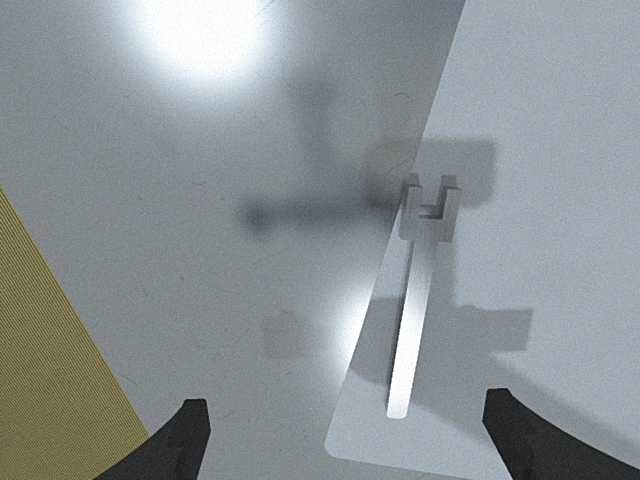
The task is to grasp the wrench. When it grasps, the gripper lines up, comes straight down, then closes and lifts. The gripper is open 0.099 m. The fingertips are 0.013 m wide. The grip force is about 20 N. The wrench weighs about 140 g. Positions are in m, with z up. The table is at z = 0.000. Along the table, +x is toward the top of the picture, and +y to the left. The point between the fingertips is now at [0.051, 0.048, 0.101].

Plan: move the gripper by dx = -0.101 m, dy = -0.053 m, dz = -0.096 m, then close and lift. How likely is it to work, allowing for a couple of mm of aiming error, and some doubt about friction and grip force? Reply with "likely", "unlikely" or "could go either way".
could go either way

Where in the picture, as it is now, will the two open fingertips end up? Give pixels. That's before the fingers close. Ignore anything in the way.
[336, 423] and [481, 418]

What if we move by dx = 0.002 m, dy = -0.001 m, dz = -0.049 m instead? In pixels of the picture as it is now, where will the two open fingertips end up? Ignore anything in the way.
[236, 332] and [444, 325]

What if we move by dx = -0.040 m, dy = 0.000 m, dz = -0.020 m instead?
[228, 450] and [452, 442]
